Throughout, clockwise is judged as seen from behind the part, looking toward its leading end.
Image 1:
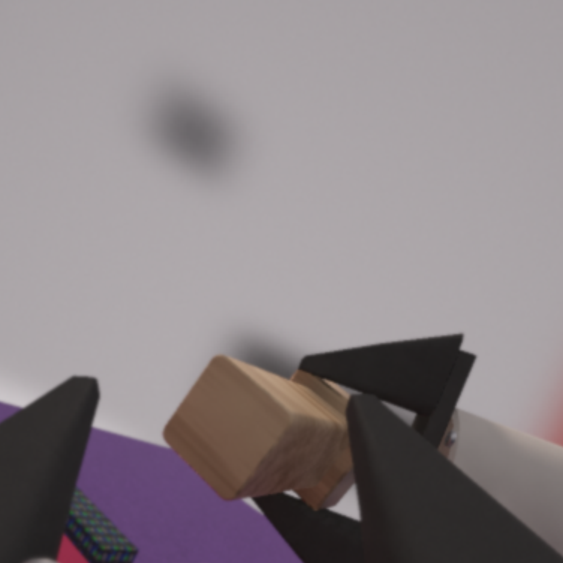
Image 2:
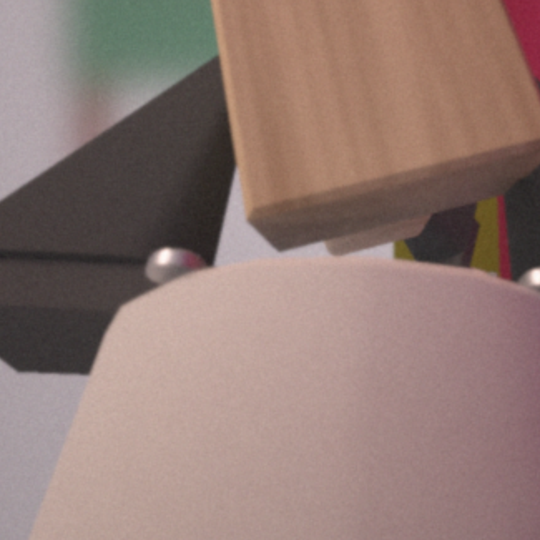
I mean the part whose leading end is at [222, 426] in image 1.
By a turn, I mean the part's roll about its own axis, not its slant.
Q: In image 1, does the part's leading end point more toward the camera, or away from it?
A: Toward
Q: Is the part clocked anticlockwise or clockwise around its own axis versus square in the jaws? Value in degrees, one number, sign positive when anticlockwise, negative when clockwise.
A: 17
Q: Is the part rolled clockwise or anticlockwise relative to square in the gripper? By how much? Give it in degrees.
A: Anticlockwise, 17°
